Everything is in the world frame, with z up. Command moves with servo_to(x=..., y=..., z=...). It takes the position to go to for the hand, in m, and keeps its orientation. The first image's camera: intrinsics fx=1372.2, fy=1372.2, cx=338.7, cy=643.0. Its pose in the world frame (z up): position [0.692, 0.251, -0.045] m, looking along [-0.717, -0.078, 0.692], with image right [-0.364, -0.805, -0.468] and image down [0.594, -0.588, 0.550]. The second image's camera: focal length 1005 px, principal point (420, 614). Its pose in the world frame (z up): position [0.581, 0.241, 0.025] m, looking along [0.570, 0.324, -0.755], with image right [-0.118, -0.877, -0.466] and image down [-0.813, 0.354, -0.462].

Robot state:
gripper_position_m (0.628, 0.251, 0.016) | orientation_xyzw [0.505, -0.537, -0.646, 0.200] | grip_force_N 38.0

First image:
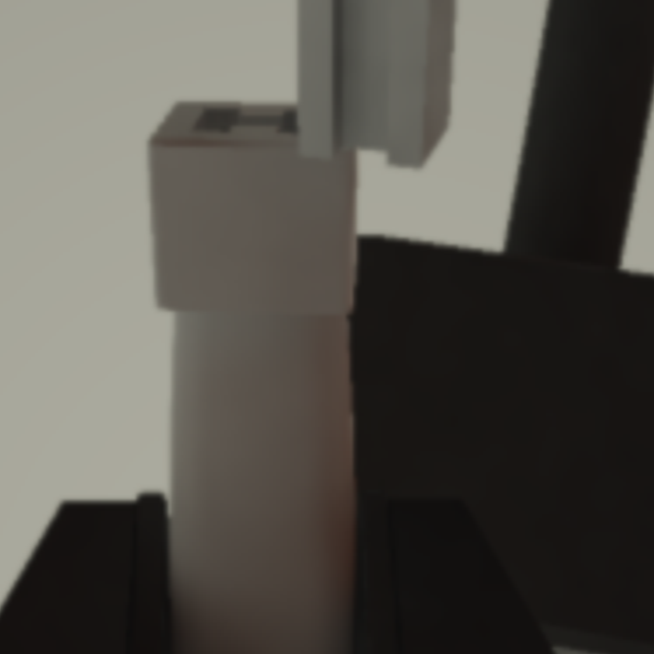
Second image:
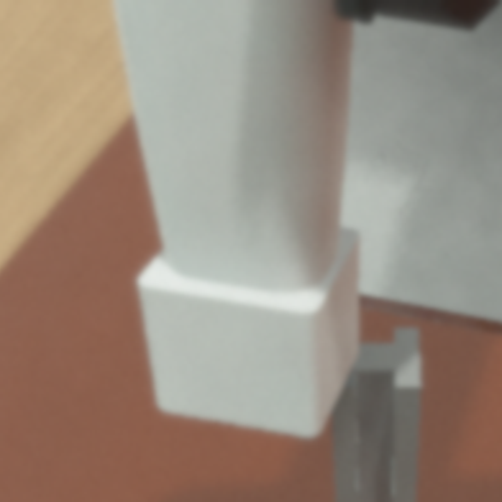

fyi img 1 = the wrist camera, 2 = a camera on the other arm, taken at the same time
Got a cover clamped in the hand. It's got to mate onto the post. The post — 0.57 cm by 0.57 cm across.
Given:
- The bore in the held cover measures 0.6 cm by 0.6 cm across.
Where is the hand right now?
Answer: (0.628, 0.251, 0.016)

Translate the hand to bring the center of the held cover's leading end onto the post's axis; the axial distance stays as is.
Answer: servo_to(x=0.631, y=0.245, z=0.012)

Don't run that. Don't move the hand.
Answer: servo_to(x=0.628, y=0.251, z=0.016)
